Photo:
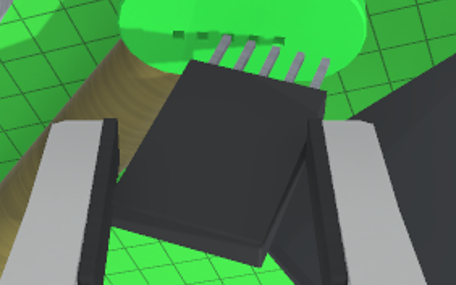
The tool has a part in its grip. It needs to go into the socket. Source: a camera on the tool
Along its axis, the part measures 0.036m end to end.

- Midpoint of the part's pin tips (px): (276, 49)
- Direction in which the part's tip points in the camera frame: [0.34, -0.65, 0.68]
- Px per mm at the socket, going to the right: 7.2
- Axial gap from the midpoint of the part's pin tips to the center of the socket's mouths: 3.2 mm
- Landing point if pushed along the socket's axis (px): (276, 33)
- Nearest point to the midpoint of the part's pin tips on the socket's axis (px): (227, 54)
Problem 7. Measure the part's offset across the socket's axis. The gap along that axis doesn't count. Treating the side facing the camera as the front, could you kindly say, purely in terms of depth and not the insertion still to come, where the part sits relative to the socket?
In front of it
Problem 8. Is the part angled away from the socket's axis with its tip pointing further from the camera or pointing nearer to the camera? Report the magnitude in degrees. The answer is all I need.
Further, 4°
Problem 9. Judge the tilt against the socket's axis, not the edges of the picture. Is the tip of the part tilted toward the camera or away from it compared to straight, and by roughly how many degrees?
Away from the camera, 4°
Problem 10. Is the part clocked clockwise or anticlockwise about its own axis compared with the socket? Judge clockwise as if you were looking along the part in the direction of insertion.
Anticlockwise
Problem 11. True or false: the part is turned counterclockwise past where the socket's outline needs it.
True
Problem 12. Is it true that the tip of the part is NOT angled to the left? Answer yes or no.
yes
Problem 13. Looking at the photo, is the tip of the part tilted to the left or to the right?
To the right.
